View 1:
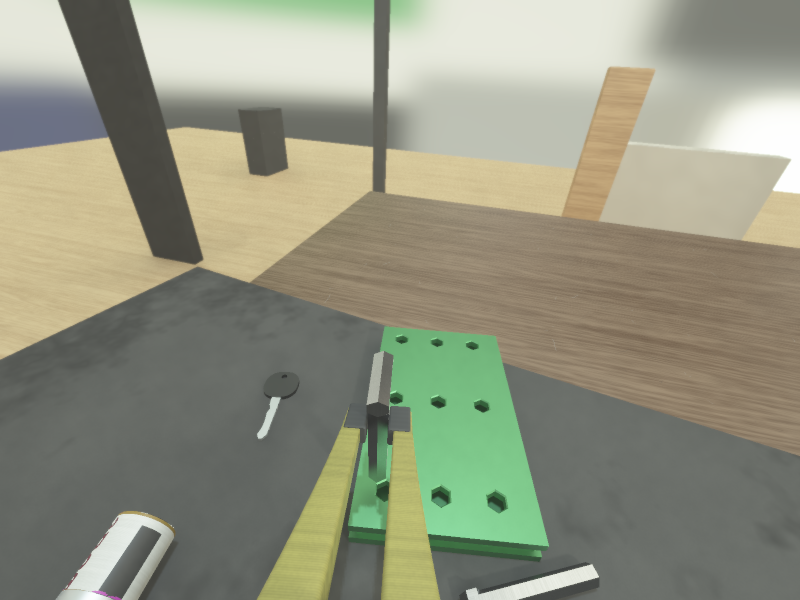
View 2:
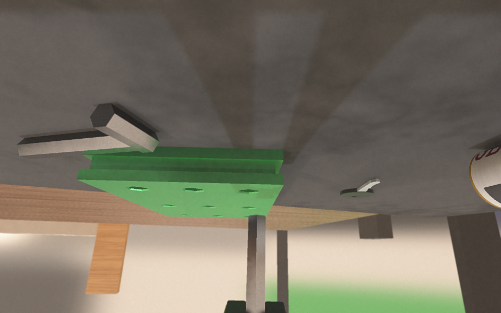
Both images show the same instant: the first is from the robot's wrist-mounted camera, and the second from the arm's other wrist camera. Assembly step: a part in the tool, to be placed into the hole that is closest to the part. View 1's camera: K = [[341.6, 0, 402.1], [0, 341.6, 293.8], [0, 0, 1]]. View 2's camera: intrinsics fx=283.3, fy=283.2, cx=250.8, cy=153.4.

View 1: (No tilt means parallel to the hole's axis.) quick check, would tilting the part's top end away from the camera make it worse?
no

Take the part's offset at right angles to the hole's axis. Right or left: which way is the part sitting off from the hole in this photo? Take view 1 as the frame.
left

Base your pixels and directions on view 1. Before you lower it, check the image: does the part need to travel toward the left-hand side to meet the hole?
No

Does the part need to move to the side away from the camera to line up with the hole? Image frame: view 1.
No

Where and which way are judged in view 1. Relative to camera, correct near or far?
Near

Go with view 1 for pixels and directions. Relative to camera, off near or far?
Far
